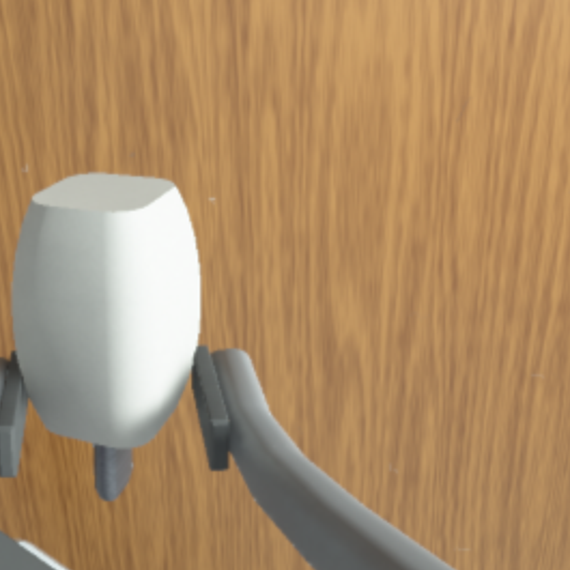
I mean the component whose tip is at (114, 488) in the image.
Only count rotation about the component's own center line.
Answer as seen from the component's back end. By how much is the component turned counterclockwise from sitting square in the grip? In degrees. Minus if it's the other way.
-26
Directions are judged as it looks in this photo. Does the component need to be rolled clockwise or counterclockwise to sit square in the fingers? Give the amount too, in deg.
counterclockwise, 26 deg
